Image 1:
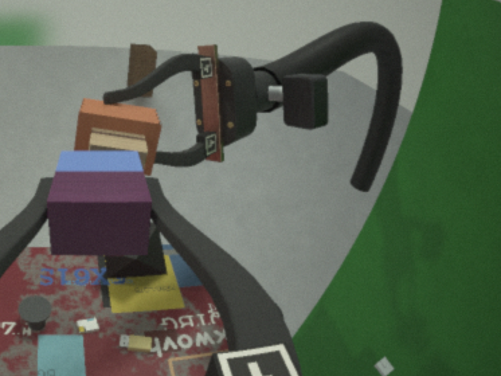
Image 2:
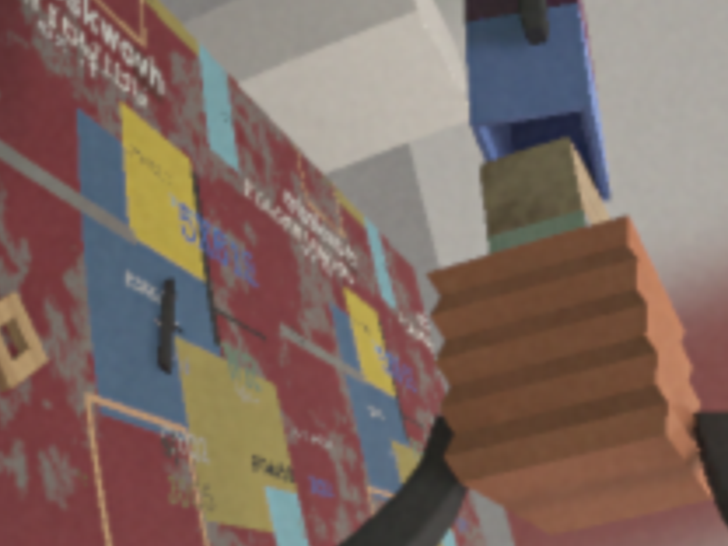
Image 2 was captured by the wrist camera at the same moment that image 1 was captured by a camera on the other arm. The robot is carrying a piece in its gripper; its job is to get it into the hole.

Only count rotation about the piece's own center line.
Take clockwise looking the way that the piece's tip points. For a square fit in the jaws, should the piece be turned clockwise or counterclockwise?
Clockwise

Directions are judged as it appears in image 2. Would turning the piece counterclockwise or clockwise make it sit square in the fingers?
Clockwise
